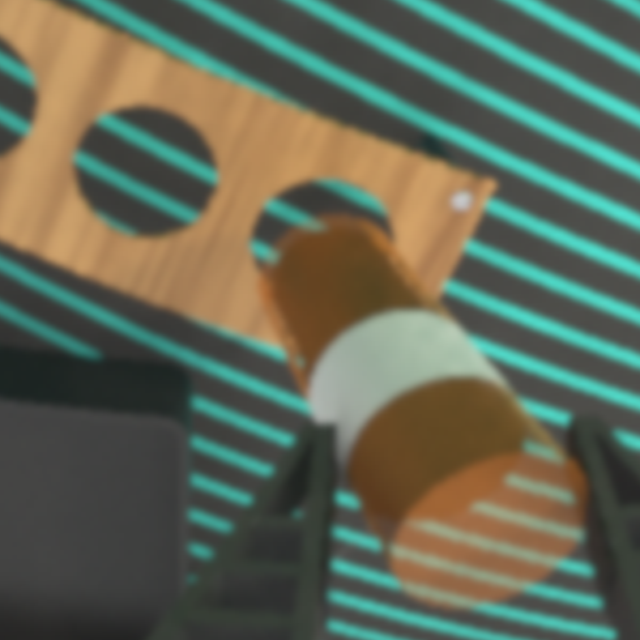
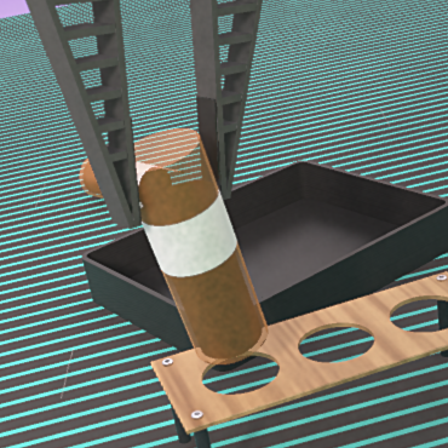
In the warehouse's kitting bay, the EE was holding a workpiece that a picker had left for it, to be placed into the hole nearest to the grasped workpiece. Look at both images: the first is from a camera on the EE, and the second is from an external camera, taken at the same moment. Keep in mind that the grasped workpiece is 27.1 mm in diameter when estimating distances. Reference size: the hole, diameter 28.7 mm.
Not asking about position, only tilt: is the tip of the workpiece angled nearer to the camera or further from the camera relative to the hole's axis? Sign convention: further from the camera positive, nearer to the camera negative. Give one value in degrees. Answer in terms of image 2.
+6
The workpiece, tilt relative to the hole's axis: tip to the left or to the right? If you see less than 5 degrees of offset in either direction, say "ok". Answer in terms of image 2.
Right
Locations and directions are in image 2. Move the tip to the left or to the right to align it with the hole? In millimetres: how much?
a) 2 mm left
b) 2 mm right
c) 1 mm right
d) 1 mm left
c
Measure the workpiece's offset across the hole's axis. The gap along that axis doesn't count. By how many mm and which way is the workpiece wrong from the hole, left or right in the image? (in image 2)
1 mm left
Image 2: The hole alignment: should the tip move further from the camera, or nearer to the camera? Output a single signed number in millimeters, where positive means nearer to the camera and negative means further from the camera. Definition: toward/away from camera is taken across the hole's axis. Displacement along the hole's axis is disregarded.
+1
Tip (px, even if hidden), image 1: (327, 276)
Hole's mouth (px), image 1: (322, 243)
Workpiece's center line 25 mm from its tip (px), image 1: (367, 340)
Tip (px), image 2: (232, 341)
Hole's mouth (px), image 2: (240, 372)
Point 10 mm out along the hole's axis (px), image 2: (236, 348)
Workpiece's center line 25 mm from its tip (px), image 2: (211, 286)
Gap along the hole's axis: 12 mm
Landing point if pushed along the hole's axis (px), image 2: (238, 371)
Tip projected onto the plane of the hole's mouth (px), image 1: (322, 248)
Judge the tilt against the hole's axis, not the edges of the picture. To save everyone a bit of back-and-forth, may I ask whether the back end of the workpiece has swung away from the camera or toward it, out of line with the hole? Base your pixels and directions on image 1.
Away
